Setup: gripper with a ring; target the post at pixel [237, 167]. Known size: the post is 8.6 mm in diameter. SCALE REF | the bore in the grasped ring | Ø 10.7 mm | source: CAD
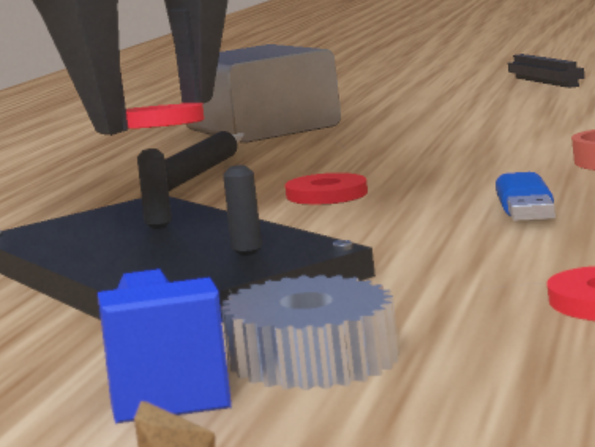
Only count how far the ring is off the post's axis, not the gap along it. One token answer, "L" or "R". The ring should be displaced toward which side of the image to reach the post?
R
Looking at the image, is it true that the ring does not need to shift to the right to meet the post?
No
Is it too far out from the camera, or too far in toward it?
Too far out from the camera, 21 mm.
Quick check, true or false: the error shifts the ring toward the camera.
False
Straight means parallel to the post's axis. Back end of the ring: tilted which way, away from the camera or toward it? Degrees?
Away from the camera, 6°
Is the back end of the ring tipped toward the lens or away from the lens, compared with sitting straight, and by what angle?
Away from the lens, 6°
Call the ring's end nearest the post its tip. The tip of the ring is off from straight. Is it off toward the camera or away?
toward
